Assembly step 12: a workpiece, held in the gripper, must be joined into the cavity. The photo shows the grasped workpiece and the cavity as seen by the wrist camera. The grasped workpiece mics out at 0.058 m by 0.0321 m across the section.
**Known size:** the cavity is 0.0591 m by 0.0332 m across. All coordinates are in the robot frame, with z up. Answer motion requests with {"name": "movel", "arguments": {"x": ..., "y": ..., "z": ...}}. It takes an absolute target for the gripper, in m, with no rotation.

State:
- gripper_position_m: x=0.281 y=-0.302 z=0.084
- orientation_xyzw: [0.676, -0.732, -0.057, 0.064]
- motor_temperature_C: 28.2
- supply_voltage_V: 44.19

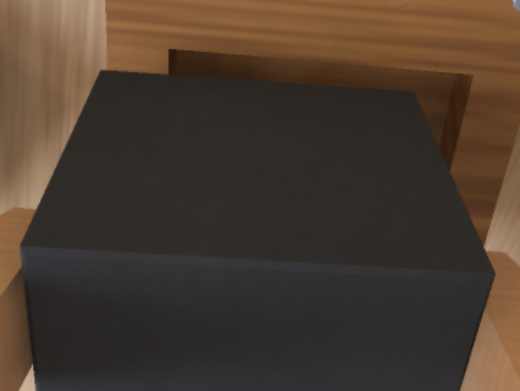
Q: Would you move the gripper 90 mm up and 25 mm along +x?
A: {"name": "movel", "arguments": {"x": 0.306, "y": -0.302, "z": 0.174}}

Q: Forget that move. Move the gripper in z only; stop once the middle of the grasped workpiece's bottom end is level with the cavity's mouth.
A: {"name": "movel", "arguments": {"x": 0.281, "y": -0.302, "z": 0.076}}

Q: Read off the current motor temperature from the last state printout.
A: 28.2 C
